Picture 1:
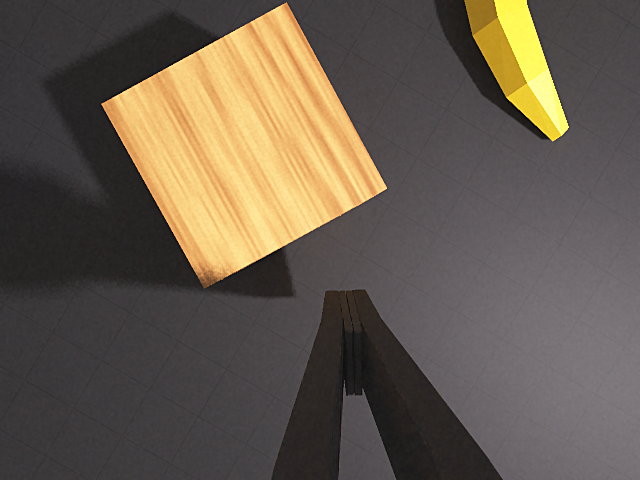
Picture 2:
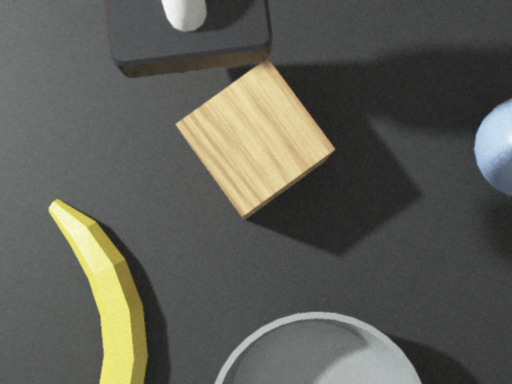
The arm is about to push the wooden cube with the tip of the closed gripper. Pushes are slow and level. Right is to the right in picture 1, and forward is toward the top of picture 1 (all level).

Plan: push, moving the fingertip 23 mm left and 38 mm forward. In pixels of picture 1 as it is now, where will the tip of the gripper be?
[282, 215]

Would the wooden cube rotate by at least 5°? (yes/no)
no

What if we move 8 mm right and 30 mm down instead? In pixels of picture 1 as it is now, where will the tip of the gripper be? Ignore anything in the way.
[359, 303]

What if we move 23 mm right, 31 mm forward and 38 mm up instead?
[440, 233]
